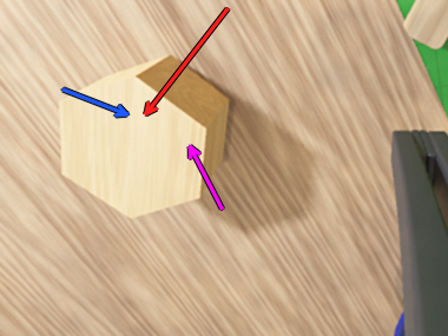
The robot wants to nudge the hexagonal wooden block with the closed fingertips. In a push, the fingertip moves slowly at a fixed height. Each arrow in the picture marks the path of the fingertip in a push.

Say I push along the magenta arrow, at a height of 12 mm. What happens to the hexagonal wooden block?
It slides, and turns counterclockwise by about 10° (seen from above).
